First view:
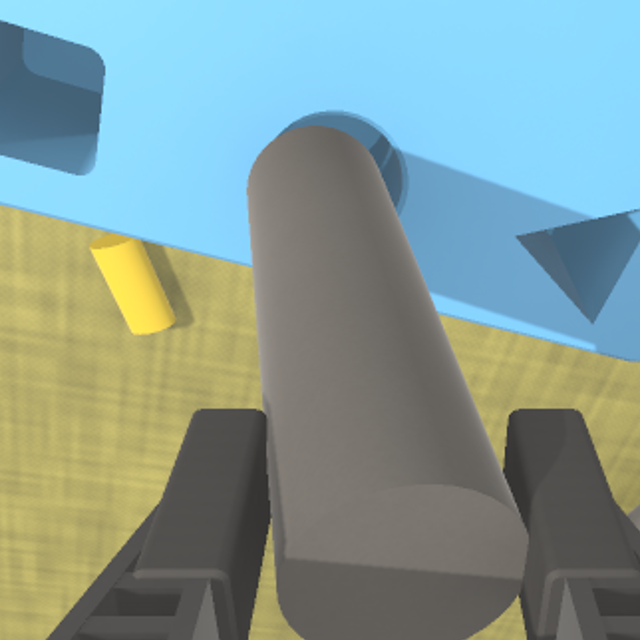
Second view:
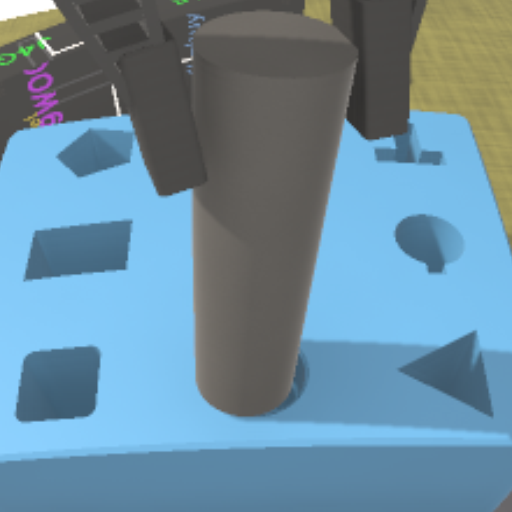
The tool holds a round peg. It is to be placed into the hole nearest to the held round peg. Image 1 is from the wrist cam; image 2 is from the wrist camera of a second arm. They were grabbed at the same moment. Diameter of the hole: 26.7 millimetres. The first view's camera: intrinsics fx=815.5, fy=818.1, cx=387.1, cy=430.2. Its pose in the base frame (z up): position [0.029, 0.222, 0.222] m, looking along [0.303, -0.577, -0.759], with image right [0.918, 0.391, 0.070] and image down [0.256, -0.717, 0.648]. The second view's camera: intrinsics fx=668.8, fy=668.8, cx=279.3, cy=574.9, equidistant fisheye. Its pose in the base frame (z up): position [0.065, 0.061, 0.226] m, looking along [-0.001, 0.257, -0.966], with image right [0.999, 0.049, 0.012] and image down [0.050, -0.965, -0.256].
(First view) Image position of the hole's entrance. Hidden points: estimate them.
(335, 185)

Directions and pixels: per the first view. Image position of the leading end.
(315, 194)

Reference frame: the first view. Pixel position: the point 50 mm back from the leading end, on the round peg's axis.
(347, 330)

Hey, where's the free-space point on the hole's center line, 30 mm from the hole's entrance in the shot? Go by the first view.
(338, 261)

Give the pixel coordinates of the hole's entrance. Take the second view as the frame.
(256, 371)

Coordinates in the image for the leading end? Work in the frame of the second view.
(244, 375)

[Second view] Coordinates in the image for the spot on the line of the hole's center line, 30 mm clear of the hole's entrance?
(254, 304)

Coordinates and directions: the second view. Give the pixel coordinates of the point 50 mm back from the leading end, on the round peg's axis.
(255, 242)

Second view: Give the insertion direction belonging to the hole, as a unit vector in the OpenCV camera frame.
[-0.01, 0.26, 0.97]

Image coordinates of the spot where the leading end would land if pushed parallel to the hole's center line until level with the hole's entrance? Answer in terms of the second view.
(244, 378)

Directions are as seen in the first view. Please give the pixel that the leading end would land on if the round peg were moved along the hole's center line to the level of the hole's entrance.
(315, 191)

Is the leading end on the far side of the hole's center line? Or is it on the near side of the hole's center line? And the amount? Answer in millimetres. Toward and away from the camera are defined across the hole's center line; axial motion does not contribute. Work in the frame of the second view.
Near side, 2.2 mm

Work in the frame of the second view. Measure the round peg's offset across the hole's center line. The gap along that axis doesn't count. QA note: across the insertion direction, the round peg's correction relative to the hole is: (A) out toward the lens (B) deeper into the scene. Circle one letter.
B

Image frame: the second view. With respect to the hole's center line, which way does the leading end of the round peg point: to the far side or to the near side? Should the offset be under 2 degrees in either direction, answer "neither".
Near side

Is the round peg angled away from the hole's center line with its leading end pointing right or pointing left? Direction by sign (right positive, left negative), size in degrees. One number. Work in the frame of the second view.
-5

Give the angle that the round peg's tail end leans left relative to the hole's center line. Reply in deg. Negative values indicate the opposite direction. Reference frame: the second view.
-5

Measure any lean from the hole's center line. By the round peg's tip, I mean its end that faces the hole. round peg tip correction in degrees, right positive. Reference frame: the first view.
5

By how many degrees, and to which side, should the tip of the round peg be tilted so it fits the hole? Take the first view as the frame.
5° to the right
